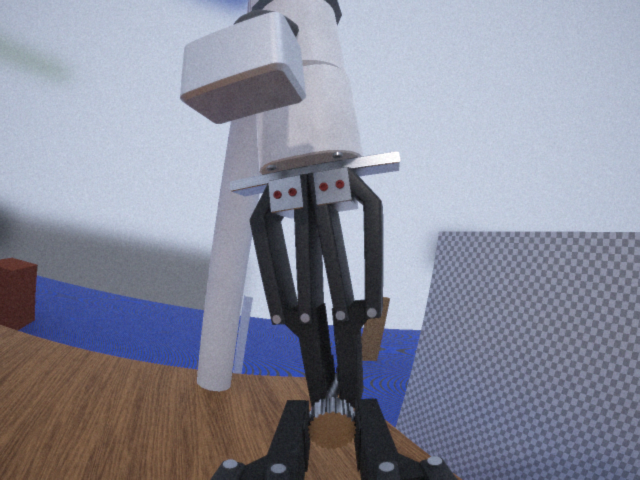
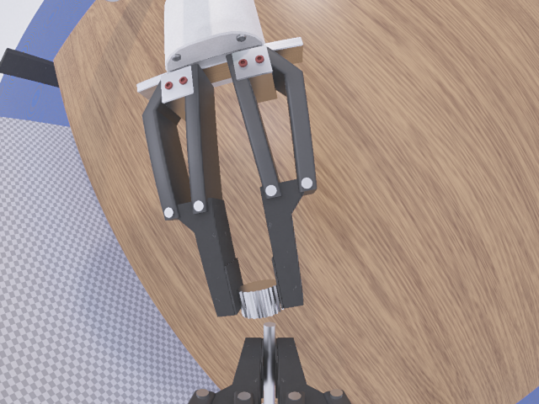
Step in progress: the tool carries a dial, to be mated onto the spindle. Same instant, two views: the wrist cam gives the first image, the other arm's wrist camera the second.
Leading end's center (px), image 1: (332, 415)
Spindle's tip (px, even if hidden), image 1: (327, 405)
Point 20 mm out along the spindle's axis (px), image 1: (318, 427)
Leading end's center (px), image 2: (263, 310)
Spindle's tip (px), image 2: (269, 324)
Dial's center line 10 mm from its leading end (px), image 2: (259, 291)
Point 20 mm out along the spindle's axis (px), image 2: (269, 285)
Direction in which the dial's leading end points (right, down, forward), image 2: [0.20, 0.98, -0.07]
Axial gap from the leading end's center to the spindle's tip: 6.5 mm
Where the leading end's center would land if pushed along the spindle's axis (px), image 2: (263, 322)
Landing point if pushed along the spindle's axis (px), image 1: (334, 409)
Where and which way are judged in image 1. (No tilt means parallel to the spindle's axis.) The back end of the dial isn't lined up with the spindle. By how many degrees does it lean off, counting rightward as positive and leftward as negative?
+11°
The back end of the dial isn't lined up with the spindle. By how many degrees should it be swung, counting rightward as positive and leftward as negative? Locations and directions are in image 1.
-11°
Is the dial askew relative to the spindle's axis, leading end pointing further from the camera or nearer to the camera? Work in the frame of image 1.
Further
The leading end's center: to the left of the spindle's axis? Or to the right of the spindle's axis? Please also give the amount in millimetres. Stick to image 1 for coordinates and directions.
Right, 3.8 mm
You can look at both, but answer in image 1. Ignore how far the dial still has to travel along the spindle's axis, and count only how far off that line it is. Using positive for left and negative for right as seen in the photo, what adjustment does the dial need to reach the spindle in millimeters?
+3.8 mm
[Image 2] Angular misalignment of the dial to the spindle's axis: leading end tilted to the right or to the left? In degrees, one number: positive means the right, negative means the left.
12
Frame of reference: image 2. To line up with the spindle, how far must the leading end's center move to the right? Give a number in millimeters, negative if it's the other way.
3.0
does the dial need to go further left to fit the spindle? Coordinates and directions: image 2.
no
